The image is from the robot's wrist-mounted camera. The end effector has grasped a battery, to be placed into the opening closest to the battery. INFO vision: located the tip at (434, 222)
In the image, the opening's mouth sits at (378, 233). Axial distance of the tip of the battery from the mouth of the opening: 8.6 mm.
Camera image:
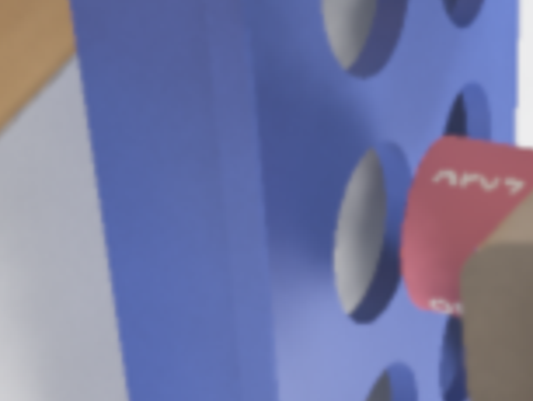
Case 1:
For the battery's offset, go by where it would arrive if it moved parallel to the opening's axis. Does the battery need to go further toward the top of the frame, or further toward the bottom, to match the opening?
Further toward the bottom

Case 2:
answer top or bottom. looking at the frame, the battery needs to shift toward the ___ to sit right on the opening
bottom

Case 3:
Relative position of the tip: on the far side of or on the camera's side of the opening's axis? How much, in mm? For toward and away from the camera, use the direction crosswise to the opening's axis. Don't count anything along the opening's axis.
4 mm to the camera's side
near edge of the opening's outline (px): (337, 228)
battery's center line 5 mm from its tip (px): (474, 228)
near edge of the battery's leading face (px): (401, 216)
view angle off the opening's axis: 67 degrees
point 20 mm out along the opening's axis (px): (531, 256)
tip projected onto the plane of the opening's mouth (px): (367, 212)
